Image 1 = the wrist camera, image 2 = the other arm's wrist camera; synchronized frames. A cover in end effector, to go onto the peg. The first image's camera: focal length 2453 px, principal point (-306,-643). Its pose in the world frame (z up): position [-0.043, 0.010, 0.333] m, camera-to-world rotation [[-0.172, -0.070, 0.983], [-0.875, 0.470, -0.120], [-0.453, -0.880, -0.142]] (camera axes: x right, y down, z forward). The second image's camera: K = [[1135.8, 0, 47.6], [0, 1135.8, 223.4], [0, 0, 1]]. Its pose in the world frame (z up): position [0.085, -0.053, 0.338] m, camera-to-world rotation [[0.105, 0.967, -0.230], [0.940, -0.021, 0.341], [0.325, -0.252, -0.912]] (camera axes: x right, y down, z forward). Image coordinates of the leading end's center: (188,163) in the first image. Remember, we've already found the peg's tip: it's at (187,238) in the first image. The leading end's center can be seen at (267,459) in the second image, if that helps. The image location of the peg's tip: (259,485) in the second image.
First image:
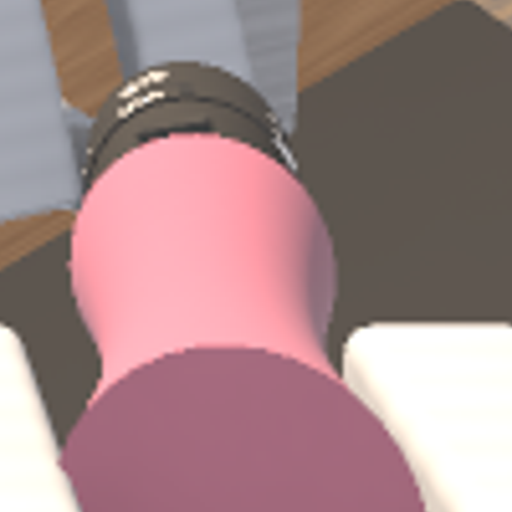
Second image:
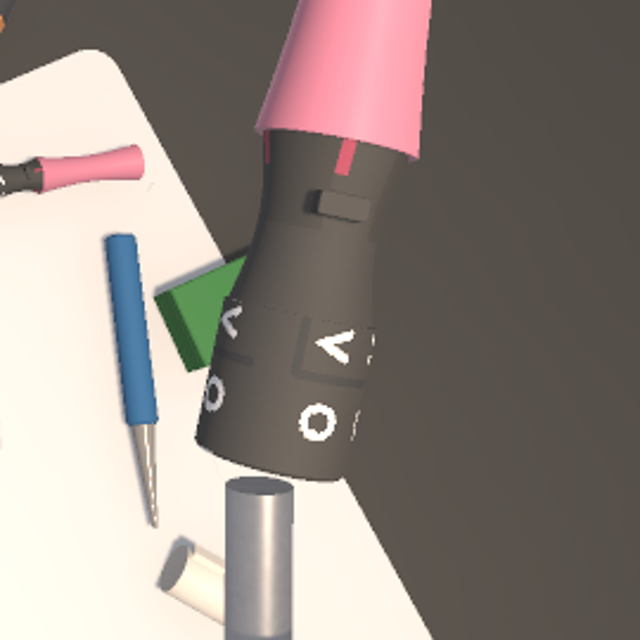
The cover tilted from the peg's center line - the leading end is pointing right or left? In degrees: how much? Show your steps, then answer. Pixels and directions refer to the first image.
Leading end at (188,163)
50 mm back along its center line: (224,443)
If it were straight, that would be at (500,335)
The difference has a component of 272.7 px left
At about 27.49 px/mm, that's 272.7 / 27.49 = 9.9 mm
Its back end leans asin(9.9 / 50) = 11° that way, so its leading end points right
=> right, 11°
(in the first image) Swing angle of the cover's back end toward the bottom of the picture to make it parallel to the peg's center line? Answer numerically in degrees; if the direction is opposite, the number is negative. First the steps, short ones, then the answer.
Leading end at (188,163)
50 mm back along its center line: (224,443)
If it were straight, that would be at (500,335)
The difference has a component of 113.5 px toward the bottom of the picture
At about 29.51 px/mm, that's 113.5 / 29.51 = 3.8 mm
Its back end leans asin(3.8 / 50) = 4° that way, so its leading end points toward the top of the picture
=> -4
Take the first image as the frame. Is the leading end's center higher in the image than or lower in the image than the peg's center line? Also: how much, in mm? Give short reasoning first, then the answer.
Leading end at (188,163), peg at (187,238)
Gap along the axis ≈ 3.2 mm
Pushed straight on, it lands at (175,156)
Its miss has a component of 81.9 px toward the top of the picture
Scale that way ≈ 18.35 px/mm
Offset = 81.9 / 18.35 = 4.5 mm
=> higher, 4.5 mm
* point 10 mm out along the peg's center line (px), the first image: (229,267)
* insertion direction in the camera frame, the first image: [-0.03, 0.20, 0.98]
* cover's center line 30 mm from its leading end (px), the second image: (351,67)
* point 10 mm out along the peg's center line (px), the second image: (260,359)
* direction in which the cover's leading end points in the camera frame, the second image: [-0.21, 0.98, 0.01]
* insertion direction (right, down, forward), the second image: [0.00, 1.00, 0.05]
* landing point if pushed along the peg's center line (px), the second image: (267,502)
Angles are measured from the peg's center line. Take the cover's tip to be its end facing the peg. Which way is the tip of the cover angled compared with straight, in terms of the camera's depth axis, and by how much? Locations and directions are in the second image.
Toward the camera, 5°
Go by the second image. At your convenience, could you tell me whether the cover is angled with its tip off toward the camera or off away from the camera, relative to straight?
Toward
